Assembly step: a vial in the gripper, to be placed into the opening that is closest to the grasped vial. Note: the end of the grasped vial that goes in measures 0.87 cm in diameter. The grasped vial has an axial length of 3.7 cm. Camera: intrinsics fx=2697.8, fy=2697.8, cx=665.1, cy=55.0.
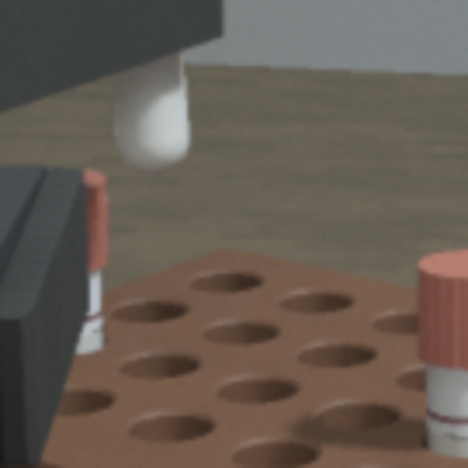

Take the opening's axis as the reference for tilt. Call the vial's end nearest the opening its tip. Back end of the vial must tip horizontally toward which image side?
Right

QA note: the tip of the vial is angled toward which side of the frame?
Right

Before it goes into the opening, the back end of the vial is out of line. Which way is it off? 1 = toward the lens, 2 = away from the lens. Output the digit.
2

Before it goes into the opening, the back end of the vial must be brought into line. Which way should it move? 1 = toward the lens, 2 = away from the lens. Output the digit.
1

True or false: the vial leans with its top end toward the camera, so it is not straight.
False
